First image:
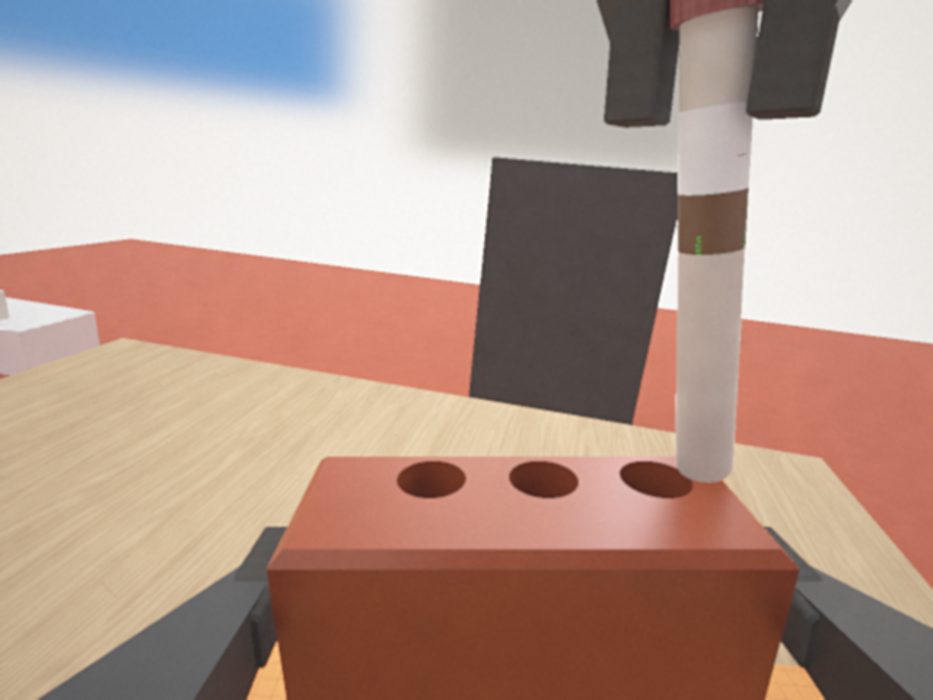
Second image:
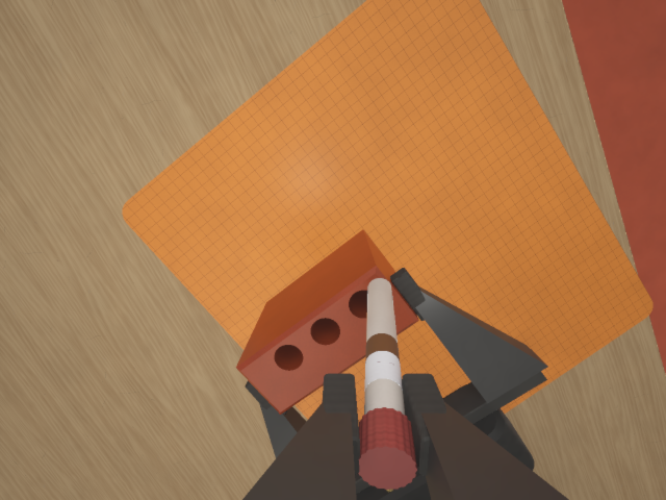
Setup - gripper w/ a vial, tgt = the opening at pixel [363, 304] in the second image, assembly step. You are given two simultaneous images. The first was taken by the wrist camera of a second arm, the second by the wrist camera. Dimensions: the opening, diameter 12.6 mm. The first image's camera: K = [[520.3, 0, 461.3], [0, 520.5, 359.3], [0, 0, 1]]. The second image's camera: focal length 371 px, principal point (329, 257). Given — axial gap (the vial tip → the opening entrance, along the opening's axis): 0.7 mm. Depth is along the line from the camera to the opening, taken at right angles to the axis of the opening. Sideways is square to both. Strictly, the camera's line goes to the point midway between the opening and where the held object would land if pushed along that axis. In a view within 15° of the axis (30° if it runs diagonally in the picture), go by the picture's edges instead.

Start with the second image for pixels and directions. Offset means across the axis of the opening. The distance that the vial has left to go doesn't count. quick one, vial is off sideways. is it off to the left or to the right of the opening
to the right
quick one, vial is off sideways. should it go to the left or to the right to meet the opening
to the left
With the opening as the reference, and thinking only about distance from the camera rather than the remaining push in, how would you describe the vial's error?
Closer to the camera than the target
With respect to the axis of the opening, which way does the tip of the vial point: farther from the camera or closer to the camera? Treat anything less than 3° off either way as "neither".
closer
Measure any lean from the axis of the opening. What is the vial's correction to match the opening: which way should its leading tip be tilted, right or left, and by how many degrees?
Left, 7 degrees
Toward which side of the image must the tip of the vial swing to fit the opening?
Left
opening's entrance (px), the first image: (655, 478)
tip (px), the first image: (703, 468)
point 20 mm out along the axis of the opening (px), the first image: (669, 375)
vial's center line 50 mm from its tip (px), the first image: (712, 184)
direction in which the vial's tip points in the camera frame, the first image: [0.14, 0.93, 0.35]
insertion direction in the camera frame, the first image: [0.00, 0.94, 0.33]
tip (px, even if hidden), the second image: (379, 287)
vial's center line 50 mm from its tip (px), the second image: (382, 366)
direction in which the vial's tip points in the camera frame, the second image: [0.11, -0.37, 0.92]
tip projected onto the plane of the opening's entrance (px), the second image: (379, 287)
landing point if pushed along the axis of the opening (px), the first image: (702, 472)
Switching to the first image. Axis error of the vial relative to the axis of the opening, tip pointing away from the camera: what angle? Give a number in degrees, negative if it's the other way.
5
